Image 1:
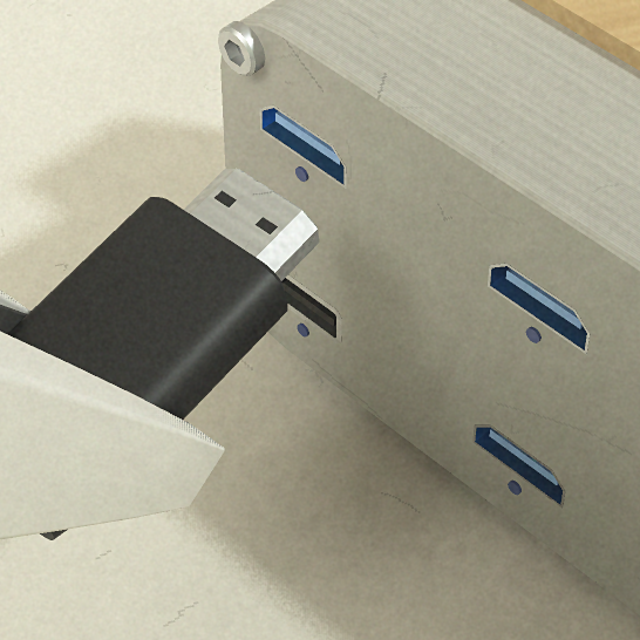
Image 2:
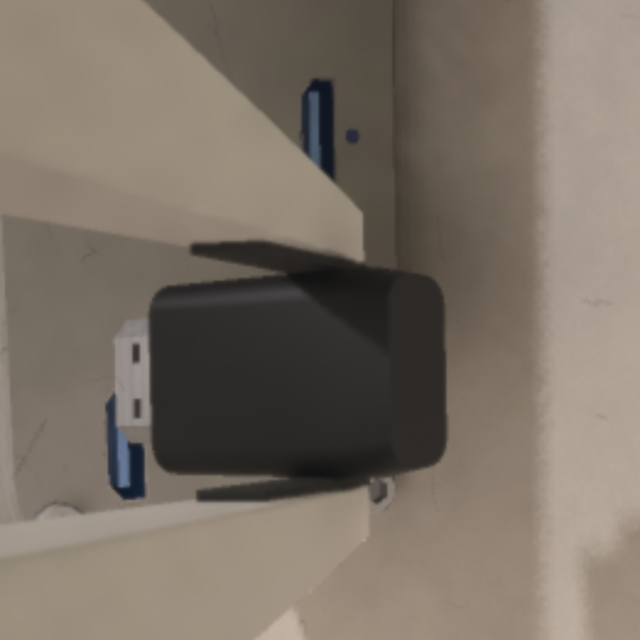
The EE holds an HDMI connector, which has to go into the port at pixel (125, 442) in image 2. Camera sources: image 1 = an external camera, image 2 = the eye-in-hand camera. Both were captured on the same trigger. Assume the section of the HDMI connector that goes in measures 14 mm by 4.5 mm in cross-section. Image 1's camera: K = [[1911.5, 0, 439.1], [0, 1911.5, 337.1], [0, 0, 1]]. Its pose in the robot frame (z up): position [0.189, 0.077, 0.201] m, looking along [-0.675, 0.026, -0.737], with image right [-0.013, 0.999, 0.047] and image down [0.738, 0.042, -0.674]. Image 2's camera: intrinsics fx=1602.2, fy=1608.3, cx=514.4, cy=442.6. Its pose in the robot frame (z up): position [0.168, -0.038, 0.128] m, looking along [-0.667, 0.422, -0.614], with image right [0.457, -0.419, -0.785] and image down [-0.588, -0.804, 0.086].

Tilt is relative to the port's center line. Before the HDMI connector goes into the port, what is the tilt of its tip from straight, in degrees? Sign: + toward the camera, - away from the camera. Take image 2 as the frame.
+9°
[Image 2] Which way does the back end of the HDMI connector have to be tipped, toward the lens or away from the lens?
Toward the lens
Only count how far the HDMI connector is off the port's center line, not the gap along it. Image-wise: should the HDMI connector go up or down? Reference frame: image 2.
Down
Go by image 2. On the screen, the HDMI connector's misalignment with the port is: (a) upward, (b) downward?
(a) upward
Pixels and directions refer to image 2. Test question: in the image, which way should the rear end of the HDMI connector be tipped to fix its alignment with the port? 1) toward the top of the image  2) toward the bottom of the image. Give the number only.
2
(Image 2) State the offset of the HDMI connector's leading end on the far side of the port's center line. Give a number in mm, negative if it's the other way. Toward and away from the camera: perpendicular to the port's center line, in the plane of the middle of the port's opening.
-7
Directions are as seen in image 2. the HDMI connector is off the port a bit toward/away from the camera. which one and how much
toward, 7 mm
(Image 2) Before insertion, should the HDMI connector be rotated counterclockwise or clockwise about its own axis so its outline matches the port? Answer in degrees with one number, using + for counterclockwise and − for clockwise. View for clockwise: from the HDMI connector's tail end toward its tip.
4
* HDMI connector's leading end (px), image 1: (272, 199)
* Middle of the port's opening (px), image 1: (302, 141)
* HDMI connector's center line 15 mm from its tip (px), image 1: (185, 287)
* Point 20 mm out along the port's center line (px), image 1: (180, 221)
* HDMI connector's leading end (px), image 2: (130, 382)
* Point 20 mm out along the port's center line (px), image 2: (201, 460)
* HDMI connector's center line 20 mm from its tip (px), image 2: (243, 377)
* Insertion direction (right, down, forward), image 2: [-0.62, -0.10, 0.78]
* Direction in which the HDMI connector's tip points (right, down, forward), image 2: [-0.76, 0.00, 0.66]
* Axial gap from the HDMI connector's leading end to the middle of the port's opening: 13 mm
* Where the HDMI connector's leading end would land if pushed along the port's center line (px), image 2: (82, 374)
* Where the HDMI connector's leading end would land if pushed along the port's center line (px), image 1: (354, 144)
